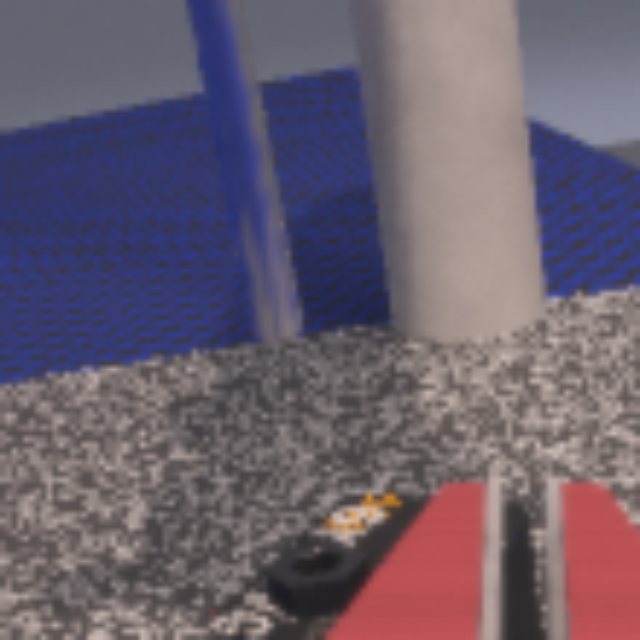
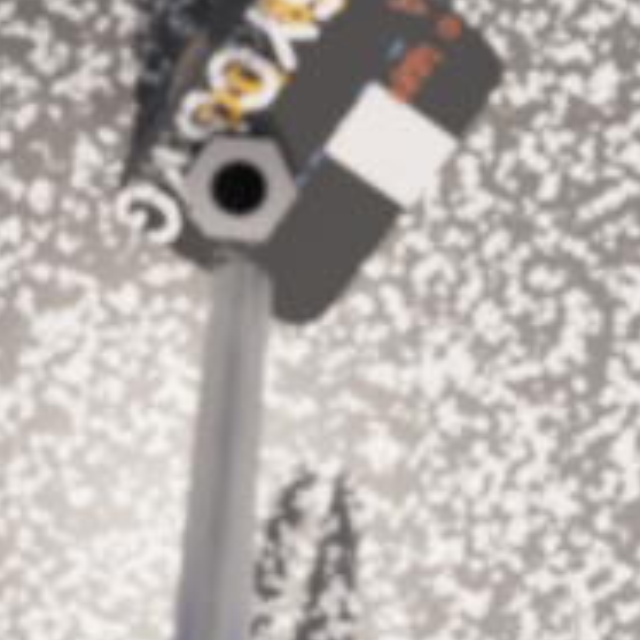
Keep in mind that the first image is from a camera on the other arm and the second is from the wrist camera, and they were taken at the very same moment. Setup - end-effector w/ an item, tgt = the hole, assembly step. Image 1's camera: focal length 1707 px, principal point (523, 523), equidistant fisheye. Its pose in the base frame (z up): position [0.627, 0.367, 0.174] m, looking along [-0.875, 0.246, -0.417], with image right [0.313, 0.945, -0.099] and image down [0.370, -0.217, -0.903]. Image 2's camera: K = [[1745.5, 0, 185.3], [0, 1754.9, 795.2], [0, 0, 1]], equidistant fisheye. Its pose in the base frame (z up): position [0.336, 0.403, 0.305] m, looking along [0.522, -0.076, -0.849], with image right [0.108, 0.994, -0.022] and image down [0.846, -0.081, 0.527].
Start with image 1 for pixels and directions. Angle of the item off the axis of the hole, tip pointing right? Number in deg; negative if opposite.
2
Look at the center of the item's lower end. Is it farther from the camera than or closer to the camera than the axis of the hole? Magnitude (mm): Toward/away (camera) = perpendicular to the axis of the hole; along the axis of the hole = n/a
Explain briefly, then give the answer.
Image 1: tip at (278, 328), hole at (315, 562)
Image 2: tip at (240, 288), hole at (239, 188)
Let g be the gap along the axis, d the offset away from image 1's camera, and s the offset to the right in image 1
s ≈ 0.1 mm
In image 1 it looks 34.3 mm out along the axis: 0.91 g + 0.42 d = 34.3
In image 2 it looks 12.0 mm out along the axis: 0.21 g - 0.98 d + 0.07 s = 12.0
Solving: g = 39.4 mm, d = -3.8 mm
Final answer: closer, 3.8 mm
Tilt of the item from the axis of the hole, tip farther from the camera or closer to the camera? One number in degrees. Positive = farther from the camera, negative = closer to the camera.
14
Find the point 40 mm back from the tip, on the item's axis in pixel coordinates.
(229, 77)
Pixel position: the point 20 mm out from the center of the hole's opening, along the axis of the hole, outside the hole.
(296, 444)
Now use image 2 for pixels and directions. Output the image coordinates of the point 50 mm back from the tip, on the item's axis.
(218, 538)
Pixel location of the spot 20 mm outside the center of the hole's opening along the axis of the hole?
(240, 220)
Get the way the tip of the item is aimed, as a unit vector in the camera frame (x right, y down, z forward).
[0.07, -0.71, 0.70]
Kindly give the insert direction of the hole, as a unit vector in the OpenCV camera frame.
[0.02, -0.53, 0.85]
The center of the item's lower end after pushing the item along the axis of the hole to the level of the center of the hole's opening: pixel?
(238, 215)
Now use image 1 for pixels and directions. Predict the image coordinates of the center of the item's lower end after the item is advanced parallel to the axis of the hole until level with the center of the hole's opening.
(318, 573)
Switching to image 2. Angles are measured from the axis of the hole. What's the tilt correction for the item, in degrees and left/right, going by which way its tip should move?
3° left
